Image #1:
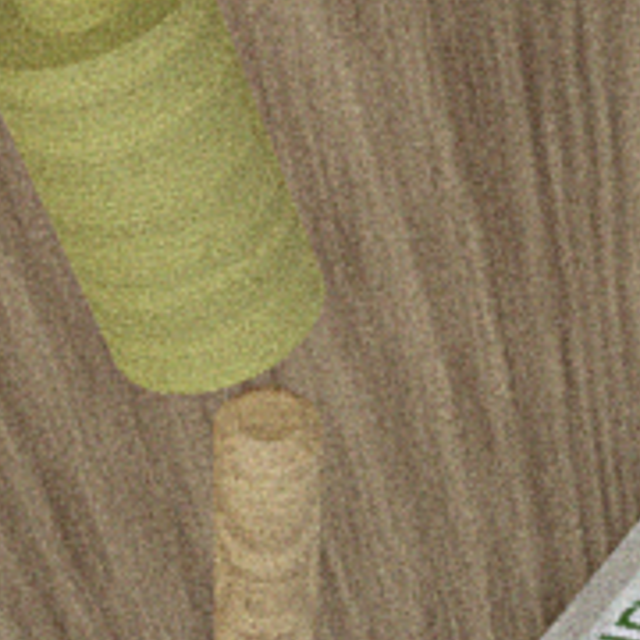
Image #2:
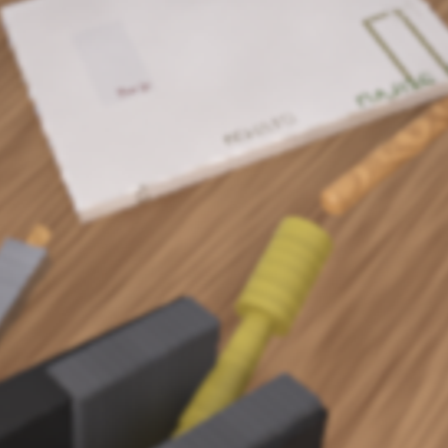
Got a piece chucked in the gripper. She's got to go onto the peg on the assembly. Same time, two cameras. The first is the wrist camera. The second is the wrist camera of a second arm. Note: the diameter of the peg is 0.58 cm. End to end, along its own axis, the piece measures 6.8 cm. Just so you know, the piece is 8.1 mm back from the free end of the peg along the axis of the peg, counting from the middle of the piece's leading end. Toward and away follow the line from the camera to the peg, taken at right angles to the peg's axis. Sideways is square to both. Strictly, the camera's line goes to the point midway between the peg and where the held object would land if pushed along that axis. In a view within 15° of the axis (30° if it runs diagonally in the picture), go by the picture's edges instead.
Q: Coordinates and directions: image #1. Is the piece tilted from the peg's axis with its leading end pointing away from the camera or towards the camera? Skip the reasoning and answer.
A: towards
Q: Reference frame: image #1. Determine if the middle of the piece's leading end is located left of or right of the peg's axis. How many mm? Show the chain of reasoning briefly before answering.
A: Leading end at (219, 319), peg at (268, 415)
Gap along the axis ≈ 8.1 mm
Pushed straight on, it lands at (220, 418)
Its miss has a component of 47.5 px left
Scale that way ≈ 19.1 px/mm
Offset = 47.5 / 19.1 = 2.5 mm
Answer: left, 2.5 mm
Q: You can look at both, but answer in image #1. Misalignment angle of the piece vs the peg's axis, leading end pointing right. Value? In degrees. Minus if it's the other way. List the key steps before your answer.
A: Leading end at (219, 319)
10 mm back along its center line: (154, 165)
If it were straight, that would be at (217, 183)
The difference has a component of 63.9 px left
At about 21.07 px/mm, that's 63.9 / 21.07 = 3.0 mm
Its rear end leans asin(3.0 / 10) = 17° that way, so its leading end points right
Answer: 17
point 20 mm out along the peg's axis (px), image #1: (270, 151)
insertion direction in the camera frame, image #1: [-0.01, 0.67, 0.74]
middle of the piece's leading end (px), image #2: (308, 234)
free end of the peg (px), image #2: (328, 205)
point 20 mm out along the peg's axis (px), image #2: (254, 263)
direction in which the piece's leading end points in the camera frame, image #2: [0.36, -0.76, 0.53]
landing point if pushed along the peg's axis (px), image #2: (337, 211)
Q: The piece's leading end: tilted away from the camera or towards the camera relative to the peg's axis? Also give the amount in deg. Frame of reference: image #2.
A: away, 1°
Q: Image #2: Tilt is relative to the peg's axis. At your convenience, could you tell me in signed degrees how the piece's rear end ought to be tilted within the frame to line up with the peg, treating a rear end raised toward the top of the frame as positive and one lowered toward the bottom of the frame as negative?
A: +20°
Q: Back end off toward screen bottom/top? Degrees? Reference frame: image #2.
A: Toward screen bottom, 20°
